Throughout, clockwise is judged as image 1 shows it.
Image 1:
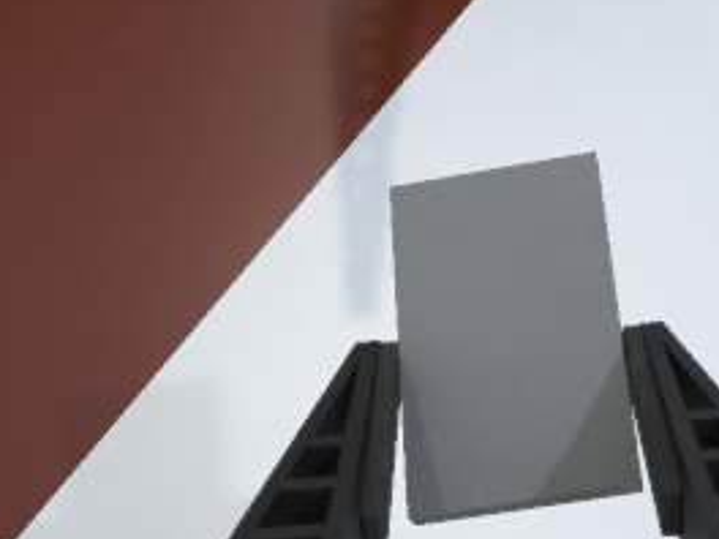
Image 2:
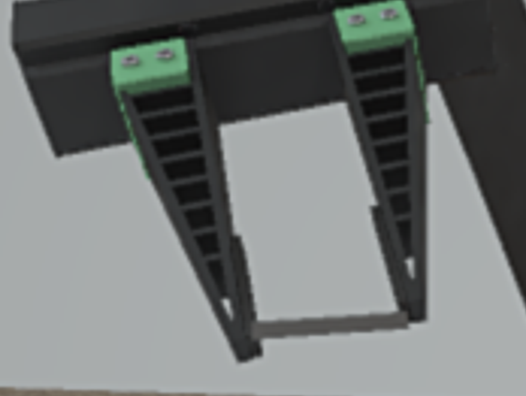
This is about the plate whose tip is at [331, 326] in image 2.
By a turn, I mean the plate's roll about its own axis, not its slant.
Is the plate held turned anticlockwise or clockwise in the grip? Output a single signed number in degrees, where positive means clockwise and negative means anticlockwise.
-9
